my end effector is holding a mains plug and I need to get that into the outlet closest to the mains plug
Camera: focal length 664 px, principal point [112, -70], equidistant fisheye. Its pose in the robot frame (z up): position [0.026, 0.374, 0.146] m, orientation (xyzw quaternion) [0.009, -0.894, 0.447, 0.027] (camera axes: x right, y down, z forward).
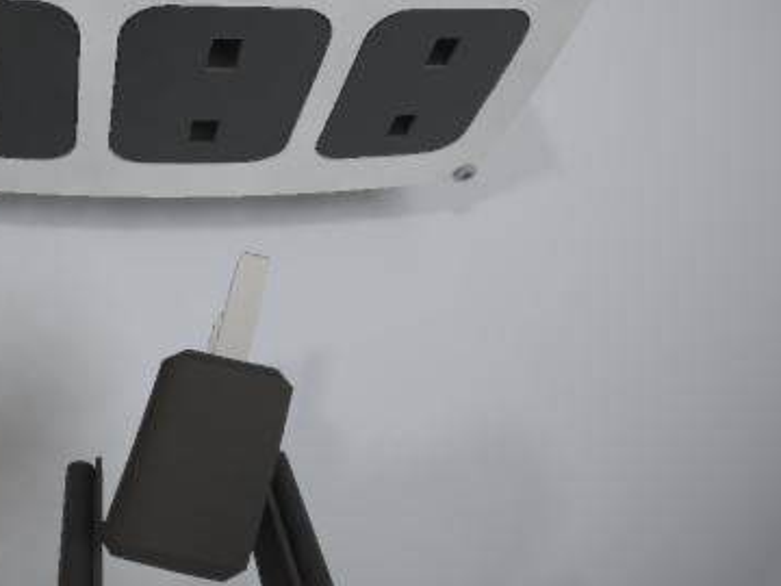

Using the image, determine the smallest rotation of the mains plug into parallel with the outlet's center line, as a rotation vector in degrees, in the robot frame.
[0, 0, 19]

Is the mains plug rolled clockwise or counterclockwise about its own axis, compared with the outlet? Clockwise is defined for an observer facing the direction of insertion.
Counterclockwise

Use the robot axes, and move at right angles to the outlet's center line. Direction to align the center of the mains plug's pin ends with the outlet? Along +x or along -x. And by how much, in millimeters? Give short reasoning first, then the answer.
Move right ≈ 0.0 mm, along [-0.97, 0.00, 0.25]
Move to the far side ≈ 0.0 mm, along [-0.25, 0.00, -0.97]
x: 0.0 × -0.97 + 0.0 × -0.25 = 0.0 mm
So: 0.0 mm

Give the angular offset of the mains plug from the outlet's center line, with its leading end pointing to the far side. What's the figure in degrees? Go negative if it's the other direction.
5

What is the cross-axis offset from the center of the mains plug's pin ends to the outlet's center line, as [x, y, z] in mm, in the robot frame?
[0.0, 0.0, 0.0]

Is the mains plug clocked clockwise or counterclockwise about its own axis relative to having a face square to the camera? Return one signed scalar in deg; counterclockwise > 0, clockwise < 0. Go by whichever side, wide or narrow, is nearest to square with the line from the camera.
-4

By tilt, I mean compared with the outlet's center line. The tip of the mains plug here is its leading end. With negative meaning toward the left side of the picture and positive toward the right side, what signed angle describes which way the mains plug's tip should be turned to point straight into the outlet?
-18°

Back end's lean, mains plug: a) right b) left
b
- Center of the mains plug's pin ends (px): [239, 294]
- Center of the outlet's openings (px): [213, 97]
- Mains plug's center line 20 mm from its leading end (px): [204, 422]
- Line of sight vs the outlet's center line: 52°
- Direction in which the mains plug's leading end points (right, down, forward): [0.31, -0.56, 0.77]
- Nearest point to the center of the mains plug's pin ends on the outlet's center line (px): [239, 294]
